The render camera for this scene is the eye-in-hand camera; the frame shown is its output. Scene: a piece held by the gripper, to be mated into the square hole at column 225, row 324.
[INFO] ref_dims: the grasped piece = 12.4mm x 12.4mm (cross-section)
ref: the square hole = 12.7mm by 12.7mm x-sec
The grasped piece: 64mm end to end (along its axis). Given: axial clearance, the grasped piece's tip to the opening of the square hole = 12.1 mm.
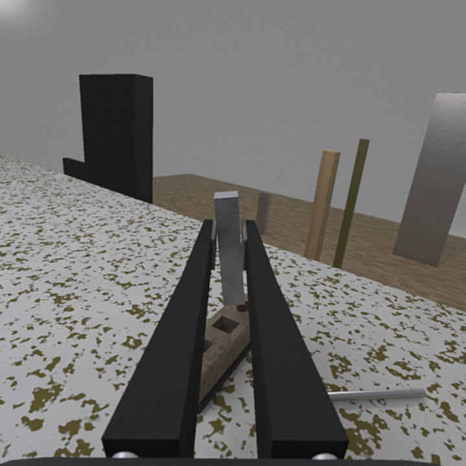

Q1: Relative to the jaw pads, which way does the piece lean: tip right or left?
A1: right
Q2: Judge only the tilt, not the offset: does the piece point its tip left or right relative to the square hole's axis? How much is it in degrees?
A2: right, 9 degrees
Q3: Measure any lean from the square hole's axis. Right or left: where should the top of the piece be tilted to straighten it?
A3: right
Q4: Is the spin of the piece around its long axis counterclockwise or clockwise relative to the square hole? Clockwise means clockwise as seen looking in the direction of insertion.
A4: counterclockwise
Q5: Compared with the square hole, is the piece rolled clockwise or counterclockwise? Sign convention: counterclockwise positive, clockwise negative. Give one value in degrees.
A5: +30
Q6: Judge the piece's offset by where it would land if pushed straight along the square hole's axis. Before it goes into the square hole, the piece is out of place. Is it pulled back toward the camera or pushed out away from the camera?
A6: Pushed out
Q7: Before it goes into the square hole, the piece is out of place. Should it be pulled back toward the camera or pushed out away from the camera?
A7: Pulled back
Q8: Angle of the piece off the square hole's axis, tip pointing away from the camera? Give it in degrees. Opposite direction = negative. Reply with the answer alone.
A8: +1
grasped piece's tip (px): (234, 299)
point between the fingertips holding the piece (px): (229, 232)
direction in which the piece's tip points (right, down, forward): [0.07, 0.94, 0.34]
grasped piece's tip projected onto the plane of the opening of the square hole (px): (232, 316)
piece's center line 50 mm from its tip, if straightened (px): (242, 219)
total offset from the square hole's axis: 9.0 mm
